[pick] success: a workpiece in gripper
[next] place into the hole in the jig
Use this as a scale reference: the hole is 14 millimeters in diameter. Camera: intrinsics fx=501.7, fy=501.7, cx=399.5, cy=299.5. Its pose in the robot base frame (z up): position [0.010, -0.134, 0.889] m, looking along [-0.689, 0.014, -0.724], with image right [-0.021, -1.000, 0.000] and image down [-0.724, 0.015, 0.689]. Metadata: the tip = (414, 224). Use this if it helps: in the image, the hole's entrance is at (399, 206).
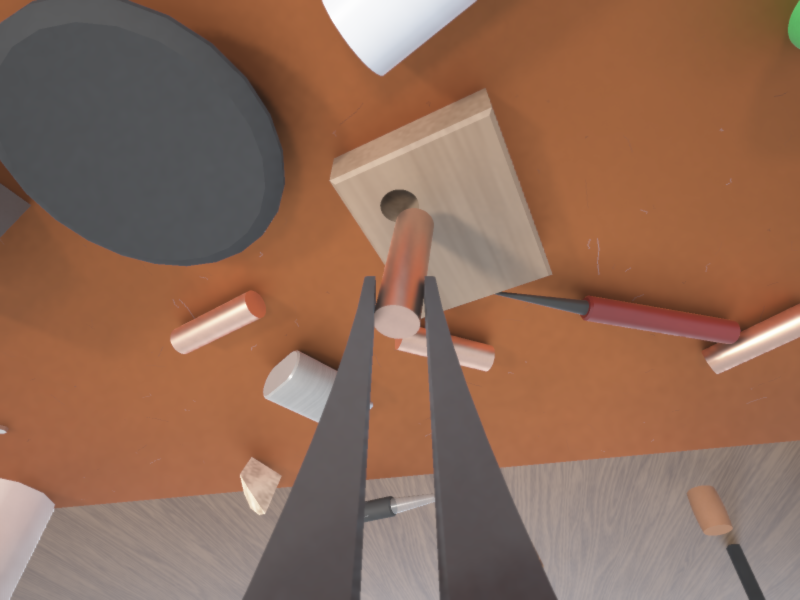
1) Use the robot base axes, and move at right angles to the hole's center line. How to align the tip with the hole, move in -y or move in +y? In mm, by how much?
5.3 mm +y

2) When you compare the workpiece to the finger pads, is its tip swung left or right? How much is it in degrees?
7° right

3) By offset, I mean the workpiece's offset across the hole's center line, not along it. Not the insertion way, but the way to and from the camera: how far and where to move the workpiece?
2.2 mm closer to the camera

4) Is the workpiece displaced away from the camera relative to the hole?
Yes

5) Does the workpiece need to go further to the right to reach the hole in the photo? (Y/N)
N

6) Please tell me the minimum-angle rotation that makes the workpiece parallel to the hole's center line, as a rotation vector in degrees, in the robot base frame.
[7, 0, 0]

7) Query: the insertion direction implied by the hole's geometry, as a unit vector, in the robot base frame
[0.00, 0.00, -1.00]

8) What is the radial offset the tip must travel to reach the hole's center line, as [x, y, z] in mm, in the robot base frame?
[2.2, 5.3, 0.0]

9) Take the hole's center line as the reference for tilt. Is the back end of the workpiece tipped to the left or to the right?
left

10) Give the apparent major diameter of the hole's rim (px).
39

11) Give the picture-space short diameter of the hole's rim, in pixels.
33

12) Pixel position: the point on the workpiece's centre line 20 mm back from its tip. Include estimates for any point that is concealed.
(408, 260)

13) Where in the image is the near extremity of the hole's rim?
(399, 189)

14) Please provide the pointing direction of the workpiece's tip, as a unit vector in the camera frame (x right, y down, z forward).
[0.13, -0.68, 0.72]

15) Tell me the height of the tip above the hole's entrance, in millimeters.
8.3

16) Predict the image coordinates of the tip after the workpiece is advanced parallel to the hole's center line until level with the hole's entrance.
(414, 211)

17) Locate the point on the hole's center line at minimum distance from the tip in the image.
(399, 219)
